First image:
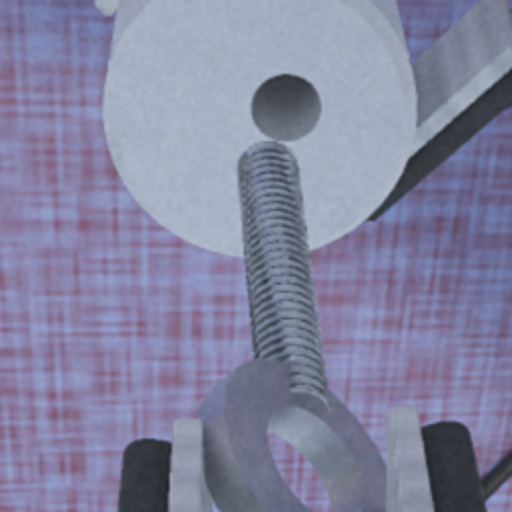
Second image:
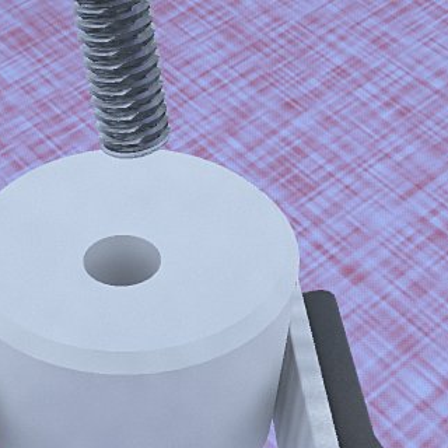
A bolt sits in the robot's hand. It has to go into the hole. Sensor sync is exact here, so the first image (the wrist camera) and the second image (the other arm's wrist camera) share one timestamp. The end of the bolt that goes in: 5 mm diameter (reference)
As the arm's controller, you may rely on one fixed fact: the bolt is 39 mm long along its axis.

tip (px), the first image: (267, 165)
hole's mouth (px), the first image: (286, 108)
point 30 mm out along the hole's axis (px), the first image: (300, 313)
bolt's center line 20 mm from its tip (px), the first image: (287, 350)
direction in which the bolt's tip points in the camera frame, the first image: [-0.08, -0.82, 0.57]
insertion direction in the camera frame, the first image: [-0.03, -0.71, 0.71]
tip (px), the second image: (136, 141)
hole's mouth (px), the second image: (122, 259)
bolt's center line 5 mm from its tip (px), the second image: (123, 71)
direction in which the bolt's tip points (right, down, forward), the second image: [0.19, 0.72, 0.67]
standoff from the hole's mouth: 9.3 mm
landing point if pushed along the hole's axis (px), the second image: (136, 247)
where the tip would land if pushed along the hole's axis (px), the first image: (265, 111)
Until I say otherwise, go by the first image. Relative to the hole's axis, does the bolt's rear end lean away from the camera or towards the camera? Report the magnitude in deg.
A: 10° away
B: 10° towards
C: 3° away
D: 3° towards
A
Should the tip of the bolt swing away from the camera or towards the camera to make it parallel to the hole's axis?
away
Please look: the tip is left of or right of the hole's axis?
left
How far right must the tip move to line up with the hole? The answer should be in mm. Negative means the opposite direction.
1.8
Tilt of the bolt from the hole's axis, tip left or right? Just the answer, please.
left
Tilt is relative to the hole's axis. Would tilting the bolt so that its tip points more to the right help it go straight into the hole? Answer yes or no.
yes
